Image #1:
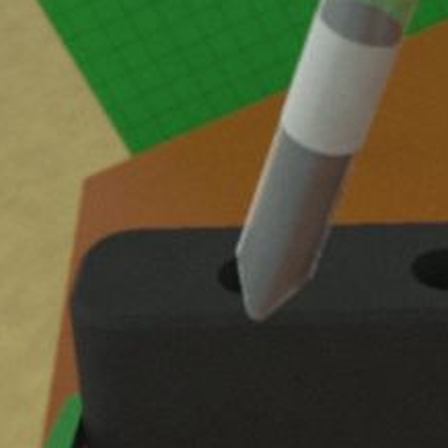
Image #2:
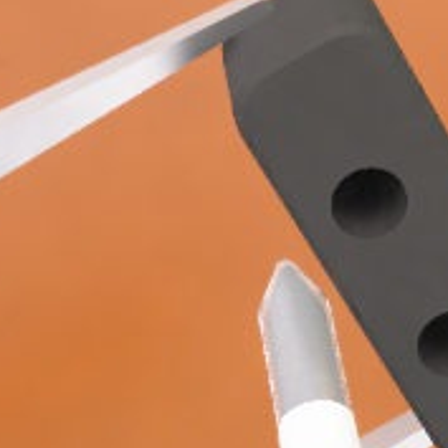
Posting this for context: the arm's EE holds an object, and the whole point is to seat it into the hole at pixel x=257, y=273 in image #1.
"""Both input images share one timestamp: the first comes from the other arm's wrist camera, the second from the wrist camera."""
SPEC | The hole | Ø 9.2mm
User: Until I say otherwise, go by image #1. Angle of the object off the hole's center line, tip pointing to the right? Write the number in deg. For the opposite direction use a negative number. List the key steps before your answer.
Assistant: Tip at (256, 313)
30 mm back along its center line: (338, 85)
If it were straight, that would be at (242, 55)
The difference has a component of 93.0 px to the right
At about 10.41 px/mm, that's 93.0 / 10.41 = 8.9 mm
Its back end leans asin(8.9 / 30) = 17° that way, so its tip points to the left
=> -17

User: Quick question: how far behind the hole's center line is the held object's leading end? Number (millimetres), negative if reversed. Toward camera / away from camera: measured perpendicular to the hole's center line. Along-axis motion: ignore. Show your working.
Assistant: Image #1: tip at (256, 313), hole at (257, 273)
Image #2: tip at (285, 266), hole at (369, 203)
Let g be the gap along the axis, d the offset away from image #1's camera, and s the offset to the right in image #1
s ≈ -0.3 mm
In image #1 it looks -4.2 mm out along the axis: 0.84 g + 0.54 d = -4.2
In image #2 it looks -11.9 mm across the axis (right is positive): 0.97 d + 0.25 s = -11.9
Solving: g = 2.8 mm, d = -12.2 mm
=> -12.2

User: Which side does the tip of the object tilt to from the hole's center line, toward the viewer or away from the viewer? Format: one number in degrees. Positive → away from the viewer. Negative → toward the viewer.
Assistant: 9
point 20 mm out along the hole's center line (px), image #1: (249, 118)
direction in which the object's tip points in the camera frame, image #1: [-0.30, 0.80, 0.51]
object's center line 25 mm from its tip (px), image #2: (316, 428)
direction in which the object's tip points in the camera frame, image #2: [-0.16, -0.67, 0.73]
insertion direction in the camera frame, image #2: [-0.12, -0.39, 0.91]
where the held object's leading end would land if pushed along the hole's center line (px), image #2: (283, 256)
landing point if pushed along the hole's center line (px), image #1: (257, 334)

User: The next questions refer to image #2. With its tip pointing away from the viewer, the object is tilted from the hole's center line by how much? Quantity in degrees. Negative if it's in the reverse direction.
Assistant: -19

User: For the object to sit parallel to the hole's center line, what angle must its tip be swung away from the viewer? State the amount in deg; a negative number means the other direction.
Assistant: 19
